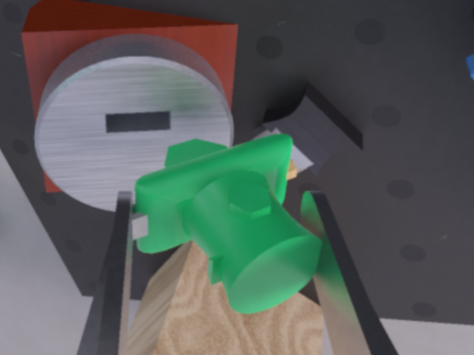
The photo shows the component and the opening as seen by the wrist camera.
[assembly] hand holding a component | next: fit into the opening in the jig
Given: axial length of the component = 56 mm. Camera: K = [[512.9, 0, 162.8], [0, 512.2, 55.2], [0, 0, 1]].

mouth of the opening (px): (138, 122)
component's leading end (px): (182, 146)
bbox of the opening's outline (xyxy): [104, 110, 170, 133]
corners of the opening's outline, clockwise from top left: (104, 114), (170, 110), (170, 129), (106, 133)
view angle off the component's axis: 47°
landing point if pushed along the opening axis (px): (179, 129)
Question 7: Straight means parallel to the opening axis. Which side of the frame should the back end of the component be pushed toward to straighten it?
Left
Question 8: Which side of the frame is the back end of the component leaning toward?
Right
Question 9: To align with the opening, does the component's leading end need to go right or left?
left
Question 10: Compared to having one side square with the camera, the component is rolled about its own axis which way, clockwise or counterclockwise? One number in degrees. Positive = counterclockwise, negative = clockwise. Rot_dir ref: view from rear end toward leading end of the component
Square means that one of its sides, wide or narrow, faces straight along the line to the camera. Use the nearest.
-29
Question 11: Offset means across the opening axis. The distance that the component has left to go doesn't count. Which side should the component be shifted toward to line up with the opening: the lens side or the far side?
the lens side
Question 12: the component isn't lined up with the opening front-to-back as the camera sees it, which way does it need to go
forward, toward the camera
